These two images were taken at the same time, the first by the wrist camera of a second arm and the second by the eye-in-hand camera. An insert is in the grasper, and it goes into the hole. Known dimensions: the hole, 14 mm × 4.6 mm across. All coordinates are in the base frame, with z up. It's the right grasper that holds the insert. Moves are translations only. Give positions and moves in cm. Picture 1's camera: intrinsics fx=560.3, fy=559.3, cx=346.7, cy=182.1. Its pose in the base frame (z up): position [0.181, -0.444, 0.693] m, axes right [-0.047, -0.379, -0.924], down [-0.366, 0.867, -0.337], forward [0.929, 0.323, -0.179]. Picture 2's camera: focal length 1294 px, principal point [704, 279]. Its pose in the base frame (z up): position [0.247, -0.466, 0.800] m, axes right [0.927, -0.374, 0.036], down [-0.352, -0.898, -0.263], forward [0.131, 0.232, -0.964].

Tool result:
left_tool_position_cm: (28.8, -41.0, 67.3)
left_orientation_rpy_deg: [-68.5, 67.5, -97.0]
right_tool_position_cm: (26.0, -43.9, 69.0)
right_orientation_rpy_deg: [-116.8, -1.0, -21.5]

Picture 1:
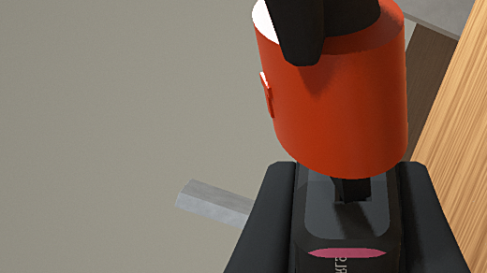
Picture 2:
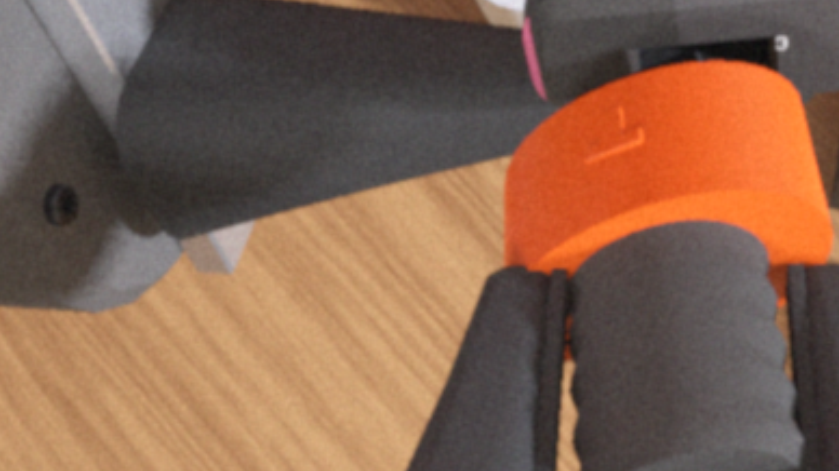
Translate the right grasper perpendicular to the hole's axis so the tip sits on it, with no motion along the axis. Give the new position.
(26.6, -44.1, 68.9)
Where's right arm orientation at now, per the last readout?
[-116.8, -1.0, -21.5]
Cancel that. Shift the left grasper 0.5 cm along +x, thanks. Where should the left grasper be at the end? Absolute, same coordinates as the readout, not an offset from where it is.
(29.3, -41.0, 67.3)
